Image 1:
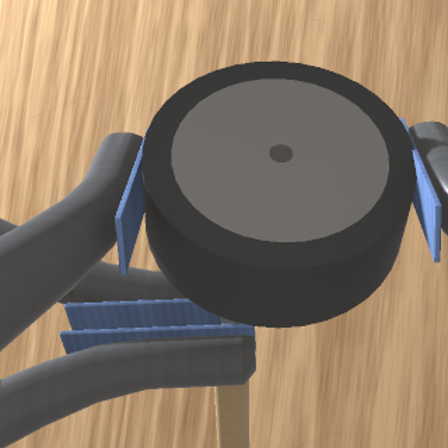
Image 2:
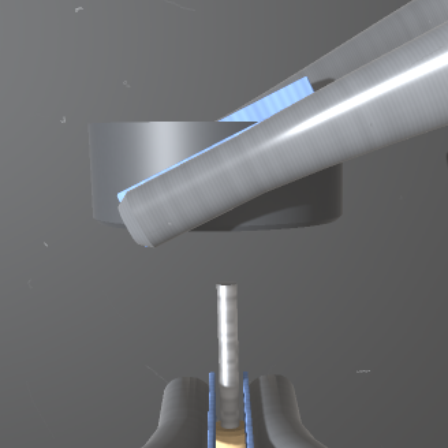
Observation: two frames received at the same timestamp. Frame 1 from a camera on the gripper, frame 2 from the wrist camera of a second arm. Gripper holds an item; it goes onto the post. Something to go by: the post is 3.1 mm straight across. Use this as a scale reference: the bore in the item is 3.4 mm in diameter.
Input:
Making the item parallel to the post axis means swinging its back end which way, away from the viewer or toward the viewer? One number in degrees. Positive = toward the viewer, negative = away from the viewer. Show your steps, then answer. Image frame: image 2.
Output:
If it were straight, the item would be seen about 82° from end-on
It's seen about 85° from end-on
Its back end leans 85 - 82 = 3° away from the viewer, so its leading end points toward the viewer
=> 3
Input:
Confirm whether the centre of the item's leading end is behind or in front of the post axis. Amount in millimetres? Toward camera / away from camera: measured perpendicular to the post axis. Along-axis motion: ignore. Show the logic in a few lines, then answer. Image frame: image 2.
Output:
Image 2: leading end at (219, 219), post at (226, 283)
Image 1: leading end at (274, 218), post at (227, 257)
Let g be the gap along the axis, d the offset away from image 2's camera, and s the offset to the right in image 2
s ≈ -0.9 mm
In image 2 it looks 10.2 mm out along the axis: 0.98 g + 0.21 d = 10.2
In image 1 it looks 7.4 mm across the axis (right is positive): 1.0 d - 0.04 s = 7.4
Solving: g = 8.8 mm, d = 7.4 mm
=> 7.4 mm behind
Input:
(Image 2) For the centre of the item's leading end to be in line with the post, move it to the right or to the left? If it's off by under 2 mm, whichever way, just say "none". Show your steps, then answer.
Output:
Leading end at (219, 219), post at (226, 283)
Gap along the axis ≈ 8.9 mm
Pushed straight on, it lands at (220, 273)
Its miss has a component of 5.5 px to the left
Scale that way ≈ 6.38 px/mm
Offset = 5.5 / 6.38 = 0.9 mm
=> none
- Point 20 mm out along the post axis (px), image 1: (225, 175)
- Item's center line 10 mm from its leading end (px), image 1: (278, 175)
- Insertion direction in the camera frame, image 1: [-0.04, 0.73, 0.69]
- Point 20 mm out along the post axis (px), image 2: (223, 150)
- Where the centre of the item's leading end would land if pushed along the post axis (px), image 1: (273, 252)
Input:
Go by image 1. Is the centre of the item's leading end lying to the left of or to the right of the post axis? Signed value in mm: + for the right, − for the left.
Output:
7.3
